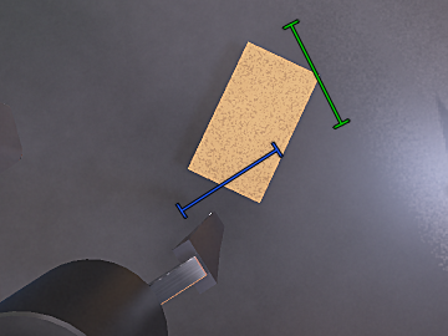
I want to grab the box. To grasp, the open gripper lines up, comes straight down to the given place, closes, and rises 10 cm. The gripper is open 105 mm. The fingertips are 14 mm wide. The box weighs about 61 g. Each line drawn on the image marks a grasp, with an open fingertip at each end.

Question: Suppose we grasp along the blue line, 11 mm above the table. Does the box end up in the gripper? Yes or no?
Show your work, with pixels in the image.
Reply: Open fingertips: (181, 210) and (277, 149)
Way in: a finger hits the box at (281, 156).
Answer: No
